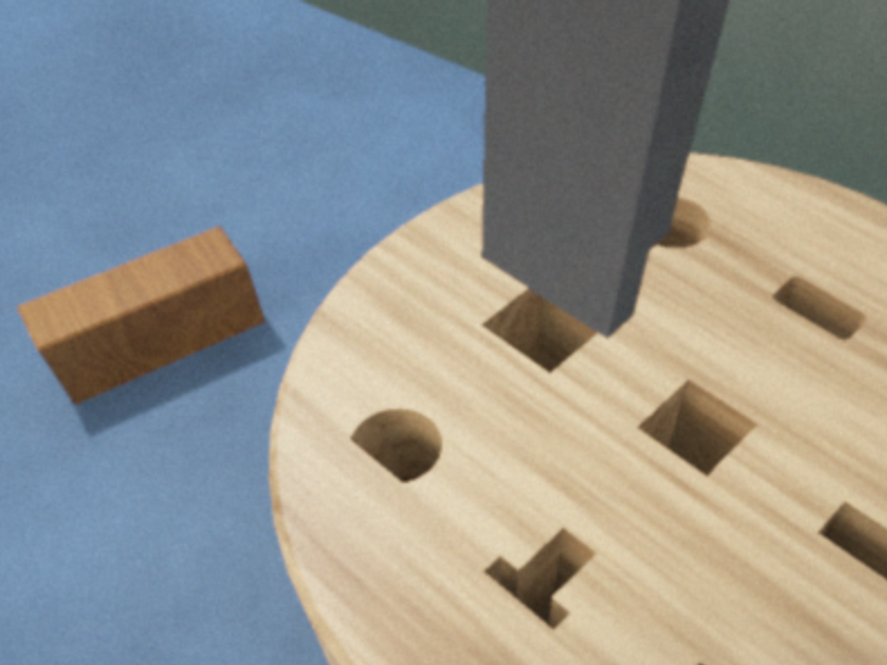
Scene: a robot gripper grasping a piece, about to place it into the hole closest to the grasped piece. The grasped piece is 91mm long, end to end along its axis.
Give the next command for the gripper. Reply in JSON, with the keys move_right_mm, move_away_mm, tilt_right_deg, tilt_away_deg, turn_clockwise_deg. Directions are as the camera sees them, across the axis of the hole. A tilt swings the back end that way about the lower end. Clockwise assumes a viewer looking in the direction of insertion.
{"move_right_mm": -0.6, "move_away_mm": 0.9, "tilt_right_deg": -2, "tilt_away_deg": 0, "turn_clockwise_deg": 2}
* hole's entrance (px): [549, 569]
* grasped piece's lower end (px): [592, 259]
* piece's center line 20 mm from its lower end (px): [629, 40]
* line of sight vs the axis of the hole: 28.3°
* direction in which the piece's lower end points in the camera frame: [-0.03, 0.50, 0.87]
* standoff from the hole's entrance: 62 mm
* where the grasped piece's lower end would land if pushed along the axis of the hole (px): [552, 575]
